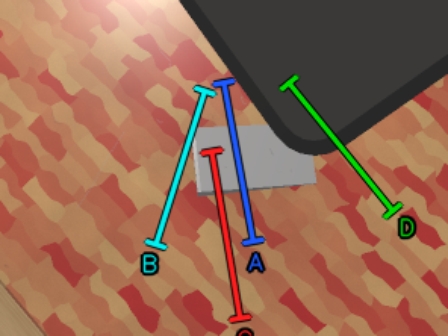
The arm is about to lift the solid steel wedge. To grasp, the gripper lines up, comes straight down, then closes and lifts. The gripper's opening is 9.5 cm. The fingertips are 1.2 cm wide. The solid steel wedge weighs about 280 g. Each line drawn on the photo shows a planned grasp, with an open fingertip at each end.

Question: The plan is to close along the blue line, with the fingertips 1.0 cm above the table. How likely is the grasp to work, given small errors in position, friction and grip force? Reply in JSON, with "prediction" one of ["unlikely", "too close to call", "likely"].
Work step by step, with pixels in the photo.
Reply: Open fingertips: (223, 82) and (253, 241)
Way in: clear.
The fingers overlap it by 0.9 cm from their tips.
Width at the pads: 3.6 cm
Once gripped, the pads press on it head-on.
Weight: about 280 g
Center of mass: (238, 159), 0.1 cm horizontally from the middle of where it's gripped
The pads can hold that.
Answer: {"prediction": "likely"}
